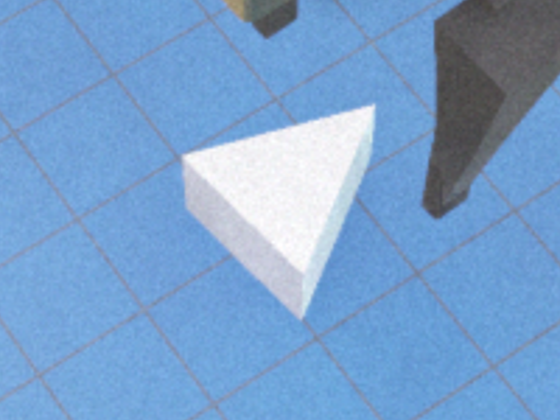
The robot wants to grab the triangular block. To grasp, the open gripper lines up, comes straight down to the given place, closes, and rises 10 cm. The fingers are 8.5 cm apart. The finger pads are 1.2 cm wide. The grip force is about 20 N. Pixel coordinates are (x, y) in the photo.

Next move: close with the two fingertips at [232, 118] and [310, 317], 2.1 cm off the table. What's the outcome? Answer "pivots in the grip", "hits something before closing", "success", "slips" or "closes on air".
success
